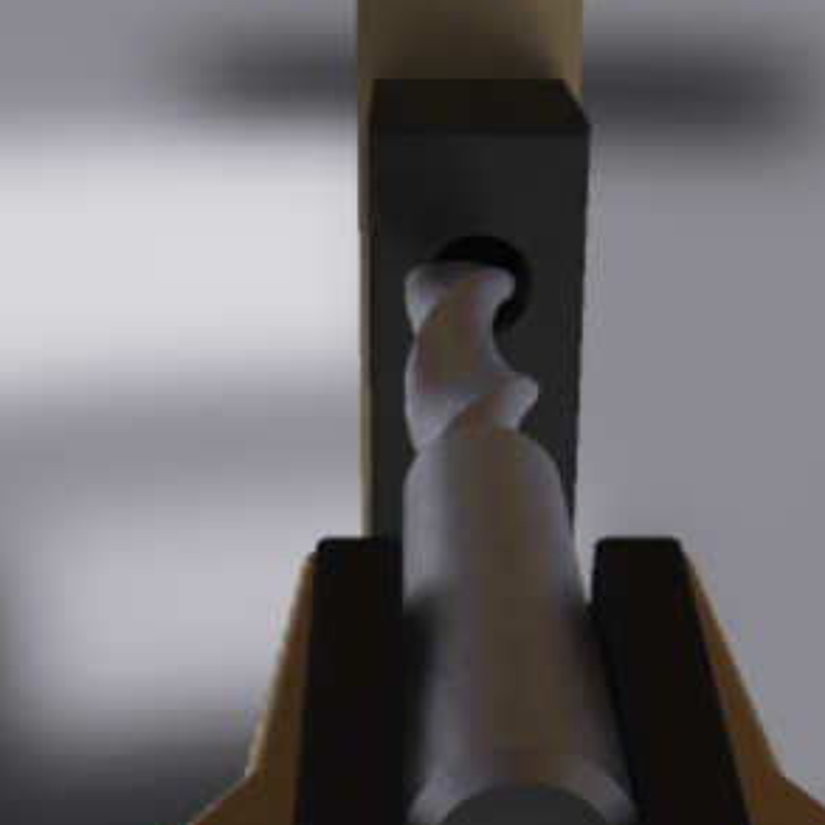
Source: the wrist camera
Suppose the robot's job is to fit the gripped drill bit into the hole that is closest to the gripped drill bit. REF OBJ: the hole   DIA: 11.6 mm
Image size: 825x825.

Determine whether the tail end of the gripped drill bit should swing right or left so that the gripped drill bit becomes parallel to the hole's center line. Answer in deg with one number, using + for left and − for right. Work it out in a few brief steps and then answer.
Leading end at (459, 284)
50 mm back along its center line: (484, 510)
If it were straight, that would be at (484, 510)
The difference has a component of 0.0 px right
At about 14.36 px/mm, that's 0.0 / 14.36 = 0.0 mm
Its tail end leans asin(0.0 / 50) = 0° that way
Answer: 0

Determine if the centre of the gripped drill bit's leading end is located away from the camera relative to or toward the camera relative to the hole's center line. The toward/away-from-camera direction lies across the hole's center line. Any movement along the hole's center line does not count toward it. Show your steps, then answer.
Leading end at (459, 284), hole at (478, 286)
Gap along the axis ≈ 4.5 mm
Pushed straight in, it lands at (457, 271)
Its miss has a component of 17.7 px toward the camera
Scale that way ≈ 8.9 px/mm
Offset = 17.7 / 8.9 = 2.0 mm
Answer: Toward

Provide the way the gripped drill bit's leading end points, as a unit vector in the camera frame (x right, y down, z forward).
[0.00, -0.31, 0.95]
